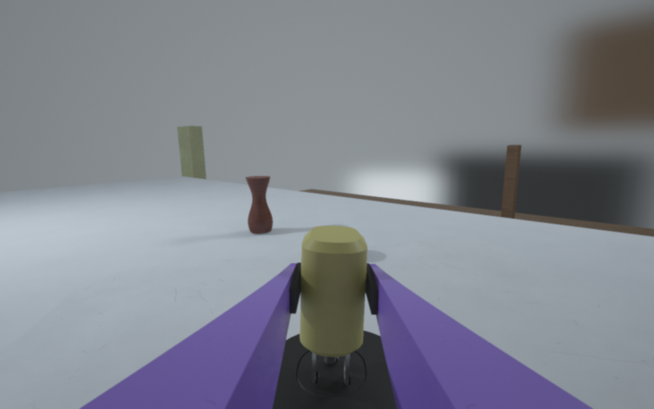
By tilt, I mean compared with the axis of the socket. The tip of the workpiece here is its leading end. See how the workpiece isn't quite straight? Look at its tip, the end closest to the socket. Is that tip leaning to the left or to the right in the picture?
Left

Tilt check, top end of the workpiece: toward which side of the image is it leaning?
Right

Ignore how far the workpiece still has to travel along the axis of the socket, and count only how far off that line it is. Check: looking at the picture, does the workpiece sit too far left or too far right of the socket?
Too far left

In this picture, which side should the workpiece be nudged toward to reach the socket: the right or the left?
It should be nudged toward the right.

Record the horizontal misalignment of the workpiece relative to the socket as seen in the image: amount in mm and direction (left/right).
0.6 mm left

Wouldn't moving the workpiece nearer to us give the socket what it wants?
No

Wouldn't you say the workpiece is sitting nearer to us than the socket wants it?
Yes

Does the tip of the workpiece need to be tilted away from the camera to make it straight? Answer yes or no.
yes
